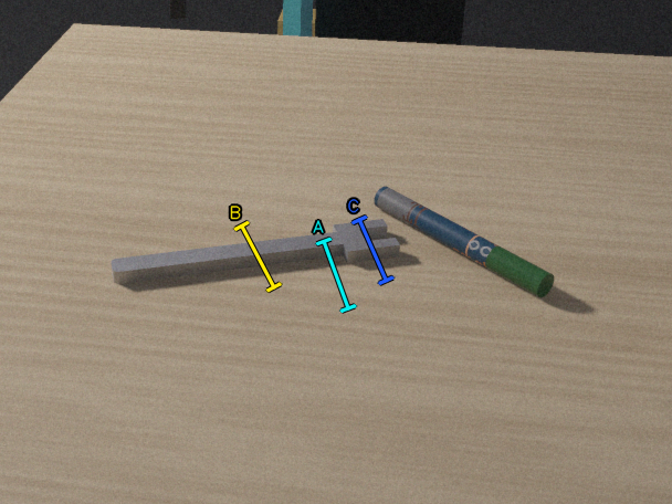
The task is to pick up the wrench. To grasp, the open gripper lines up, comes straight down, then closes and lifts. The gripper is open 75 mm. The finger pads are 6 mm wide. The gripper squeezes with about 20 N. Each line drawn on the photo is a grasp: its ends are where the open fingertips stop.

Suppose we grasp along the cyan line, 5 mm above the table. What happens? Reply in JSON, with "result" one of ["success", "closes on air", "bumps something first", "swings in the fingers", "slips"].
{"result": "bumps something first"}
